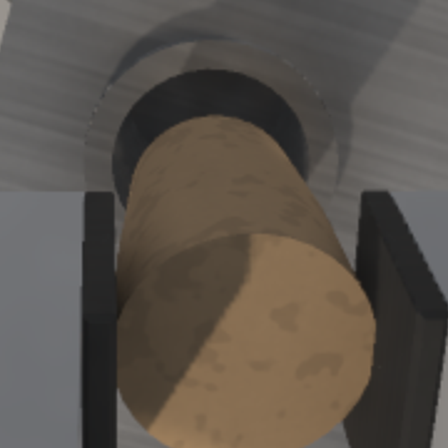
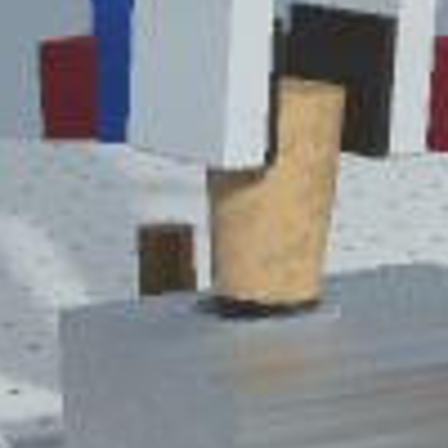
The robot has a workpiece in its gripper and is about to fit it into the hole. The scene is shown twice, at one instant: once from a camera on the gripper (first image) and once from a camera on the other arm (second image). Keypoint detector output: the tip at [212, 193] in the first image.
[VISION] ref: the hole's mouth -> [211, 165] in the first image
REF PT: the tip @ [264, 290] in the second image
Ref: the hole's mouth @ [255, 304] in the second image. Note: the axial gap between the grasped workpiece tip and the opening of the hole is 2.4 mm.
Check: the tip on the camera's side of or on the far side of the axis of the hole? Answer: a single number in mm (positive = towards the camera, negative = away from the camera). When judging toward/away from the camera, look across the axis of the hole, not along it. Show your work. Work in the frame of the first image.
The first image: tip at [212, 193], hole at [211, 165]
The second image: tip at [264, 290], hole at [255, 304]
Let g be the gap along the axis, d the offset away from the first image's camera, and s the offset to the right in the first image
s ≈ 0.0 mm
In the first image it looks 2.7 mm out along the axis: 0.3 g + 0.95 d = 2.7
In the second image it looks 2.1 mm out along the axis: 0.98 g - 0.14 d + 0.14 s = 2.1
Solving: g = 2.4 mm, d = 2.1 mm
Answer: -2.1
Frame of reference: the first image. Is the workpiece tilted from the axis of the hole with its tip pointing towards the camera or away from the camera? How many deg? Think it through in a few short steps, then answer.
If it were straight, the workpiece would be seen about 19° from end-on
It's seen about 24° from end-on
Its rear end leans 24 - 19 = 5° away from the camera, so its tip points towards the camera
Answer: 5° towards
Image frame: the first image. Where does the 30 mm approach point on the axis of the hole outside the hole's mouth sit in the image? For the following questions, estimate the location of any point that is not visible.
[218, 282]
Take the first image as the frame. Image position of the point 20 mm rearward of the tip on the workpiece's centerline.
[231, 286]
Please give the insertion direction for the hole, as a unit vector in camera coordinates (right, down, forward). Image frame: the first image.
[0.06, -0.29, 0.95]
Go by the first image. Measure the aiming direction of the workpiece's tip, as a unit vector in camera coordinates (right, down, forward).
[0.00, -0.36, 0.93]
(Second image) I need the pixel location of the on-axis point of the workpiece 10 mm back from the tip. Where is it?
[268, 225]
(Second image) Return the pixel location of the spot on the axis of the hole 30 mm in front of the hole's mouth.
[247, 108]
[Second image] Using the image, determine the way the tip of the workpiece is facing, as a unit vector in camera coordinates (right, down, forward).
[-0.07, 0.96, 0.25]
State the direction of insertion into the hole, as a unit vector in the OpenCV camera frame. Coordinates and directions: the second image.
[0.03, 0.97, 0.24]
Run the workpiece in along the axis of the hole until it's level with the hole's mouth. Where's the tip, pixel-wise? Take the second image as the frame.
[265, 306]
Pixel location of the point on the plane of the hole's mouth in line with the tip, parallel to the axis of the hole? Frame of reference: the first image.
[212, 185]
